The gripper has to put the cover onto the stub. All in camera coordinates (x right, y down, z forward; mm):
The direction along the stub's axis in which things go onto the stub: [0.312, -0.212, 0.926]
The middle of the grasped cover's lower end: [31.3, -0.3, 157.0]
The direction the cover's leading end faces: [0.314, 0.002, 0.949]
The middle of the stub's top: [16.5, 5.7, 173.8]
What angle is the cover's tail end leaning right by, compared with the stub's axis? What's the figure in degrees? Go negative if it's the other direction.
-1
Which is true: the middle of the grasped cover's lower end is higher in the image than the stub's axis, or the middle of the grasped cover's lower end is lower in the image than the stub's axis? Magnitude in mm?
9.5 mm higher
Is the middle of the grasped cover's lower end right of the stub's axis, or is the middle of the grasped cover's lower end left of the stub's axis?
right
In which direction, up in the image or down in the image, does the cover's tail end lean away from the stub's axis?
up
